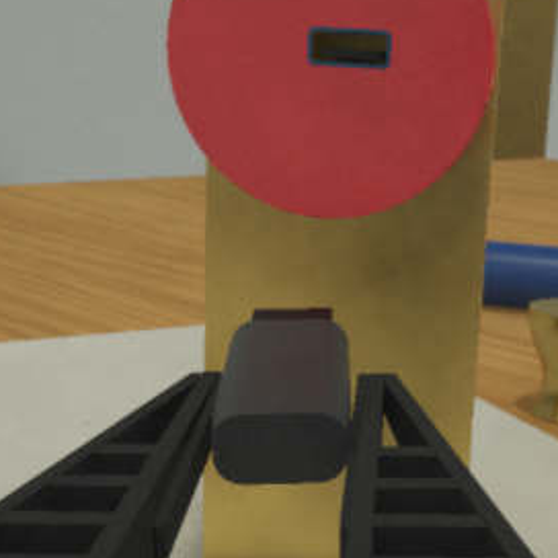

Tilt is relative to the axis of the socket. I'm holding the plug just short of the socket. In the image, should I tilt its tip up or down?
Down
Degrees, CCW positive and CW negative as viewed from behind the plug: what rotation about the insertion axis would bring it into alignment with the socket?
-3°
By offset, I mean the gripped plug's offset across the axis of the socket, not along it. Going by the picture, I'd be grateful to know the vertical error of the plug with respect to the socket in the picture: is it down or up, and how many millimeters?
Down, 41.2 mm
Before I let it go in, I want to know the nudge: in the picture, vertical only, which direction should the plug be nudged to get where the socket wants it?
Up
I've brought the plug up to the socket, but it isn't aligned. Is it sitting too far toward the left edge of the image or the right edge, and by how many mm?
The left edge, 6.5 mm
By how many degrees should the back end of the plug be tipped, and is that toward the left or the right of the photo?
9°, toward the left.
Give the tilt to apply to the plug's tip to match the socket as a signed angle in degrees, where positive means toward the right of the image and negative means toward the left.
+9°
